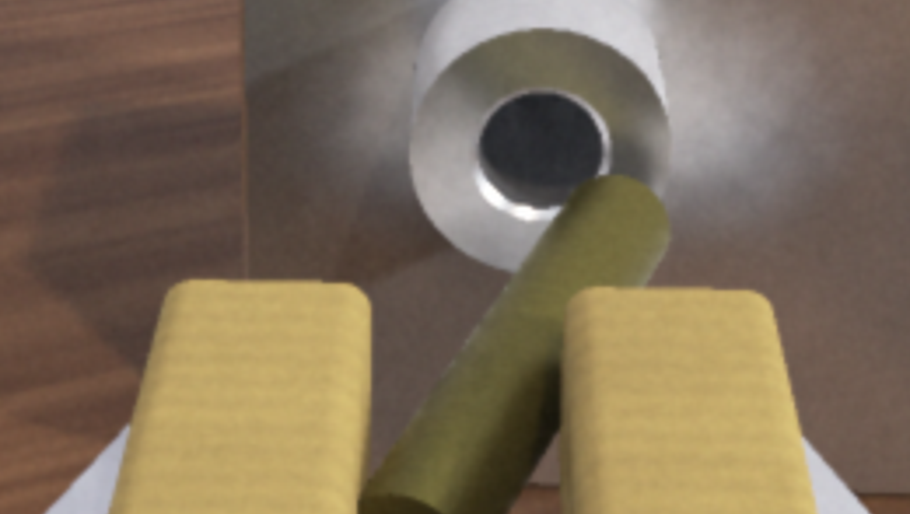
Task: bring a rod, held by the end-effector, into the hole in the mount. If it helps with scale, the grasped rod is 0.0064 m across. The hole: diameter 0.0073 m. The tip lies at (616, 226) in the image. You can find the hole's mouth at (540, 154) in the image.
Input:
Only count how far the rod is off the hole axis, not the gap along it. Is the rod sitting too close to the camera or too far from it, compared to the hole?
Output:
Too far
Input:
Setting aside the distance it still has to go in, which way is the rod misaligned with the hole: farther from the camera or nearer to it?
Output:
Farther
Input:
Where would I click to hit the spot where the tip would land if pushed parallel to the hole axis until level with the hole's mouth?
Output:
(613, 202)
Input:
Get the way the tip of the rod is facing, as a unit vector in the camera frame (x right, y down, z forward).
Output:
[0.32, -0.47, 0.82]
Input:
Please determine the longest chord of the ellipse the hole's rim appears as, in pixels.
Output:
126 px
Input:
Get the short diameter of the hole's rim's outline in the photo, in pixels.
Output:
117 px
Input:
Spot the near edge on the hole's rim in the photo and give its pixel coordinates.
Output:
(535, 94)
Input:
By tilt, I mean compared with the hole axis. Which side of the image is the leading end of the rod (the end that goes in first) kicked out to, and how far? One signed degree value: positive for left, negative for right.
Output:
-17.0°
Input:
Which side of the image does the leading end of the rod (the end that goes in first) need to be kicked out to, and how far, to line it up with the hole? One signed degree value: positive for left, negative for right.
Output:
17.0°
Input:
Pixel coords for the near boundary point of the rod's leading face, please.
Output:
(612, 174)
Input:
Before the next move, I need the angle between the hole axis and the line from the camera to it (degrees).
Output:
21.4 degrees
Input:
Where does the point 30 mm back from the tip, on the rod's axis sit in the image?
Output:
(456, 472)
